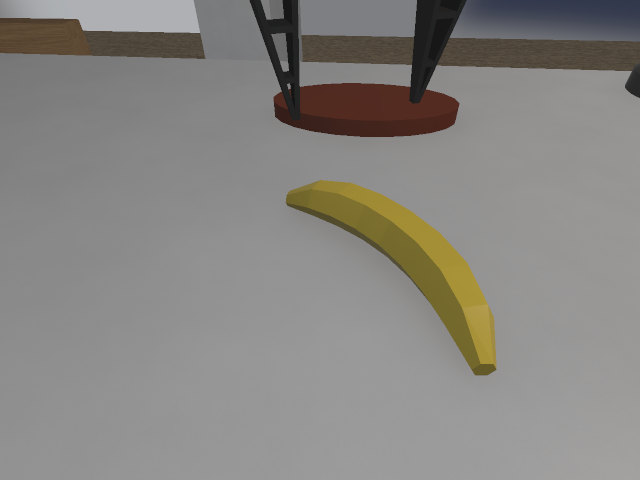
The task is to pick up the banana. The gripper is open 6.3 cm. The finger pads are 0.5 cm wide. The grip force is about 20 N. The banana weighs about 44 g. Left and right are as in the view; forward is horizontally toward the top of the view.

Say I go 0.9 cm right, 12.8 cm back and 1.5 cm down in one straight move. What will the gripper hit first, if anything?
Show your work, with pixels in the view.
Path of the gripper's tip: (357, 109) to (419, 329)
Height above the table: 5.3 cm to 3.8 cm
Nothing is in the way.
Answer: Nothing
